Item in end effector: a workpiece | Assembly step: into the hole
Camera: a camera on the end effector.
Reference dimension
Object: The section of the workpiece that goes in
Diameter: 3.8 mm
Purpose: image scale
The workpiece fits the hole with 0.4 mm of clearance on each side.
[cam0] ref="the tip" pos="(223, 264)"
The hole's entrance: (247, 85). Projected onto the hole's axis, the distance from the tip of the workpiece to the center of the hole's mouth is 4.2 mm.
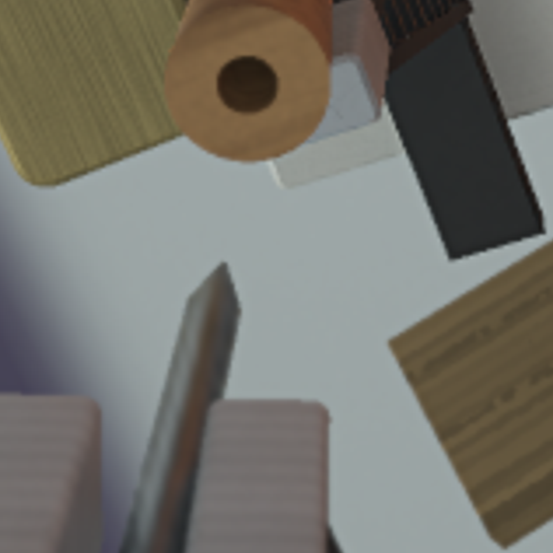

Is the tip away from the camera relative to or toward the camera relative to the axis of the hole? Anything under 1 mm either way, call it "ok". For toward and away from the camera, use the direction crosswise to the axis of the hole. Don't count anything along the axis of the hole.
Away

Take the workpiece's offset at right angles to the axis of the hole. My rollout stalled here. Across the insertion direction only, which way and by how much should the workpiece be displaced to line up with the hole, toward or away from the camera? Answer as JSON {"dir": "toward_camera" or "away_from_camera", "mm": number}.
{"dir": "toward_camera", "mm": 12.2}

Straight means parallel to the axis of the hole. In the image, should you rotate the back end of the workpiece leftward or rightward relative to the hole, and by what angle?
Rightward, 2°

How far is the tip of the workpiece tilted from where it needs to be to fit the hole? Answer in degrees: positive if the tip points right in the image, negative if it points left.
+2°

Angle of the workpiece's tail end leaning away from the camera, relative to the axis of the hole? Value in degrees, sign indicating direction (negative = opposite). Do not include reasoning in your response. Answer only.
2

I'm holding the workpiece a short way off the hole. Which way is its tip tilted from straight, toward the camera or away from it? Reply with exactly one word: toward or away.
toward
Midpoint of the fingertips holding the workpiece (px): (155, 473)
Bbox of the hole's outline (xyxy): [216, 55, 278, 114]
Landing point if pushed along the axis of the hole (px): (228, 236)
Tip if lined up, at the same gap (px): (243, 108)
